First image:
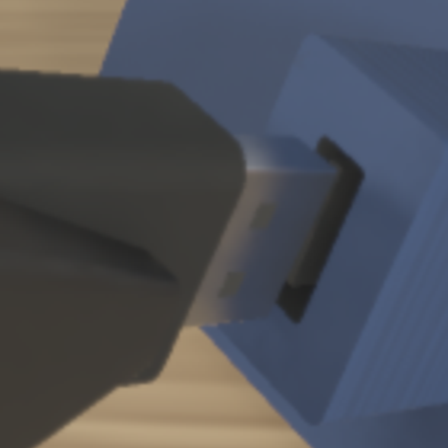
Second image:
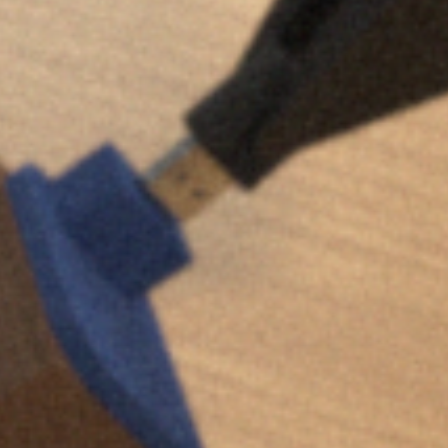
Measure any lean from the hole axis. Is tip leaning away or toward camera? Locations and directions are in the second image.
toward
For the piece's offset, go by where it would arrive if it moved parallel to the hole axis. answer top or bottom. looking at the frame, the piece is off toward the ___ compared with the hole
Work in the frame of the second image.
bottom
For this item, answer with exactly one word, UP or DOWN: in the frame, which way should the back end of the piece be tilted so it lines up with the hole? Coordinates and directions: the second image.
DOWN
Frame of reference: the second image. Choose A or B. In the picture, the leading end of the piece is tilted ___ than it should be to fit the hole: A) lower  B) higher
A
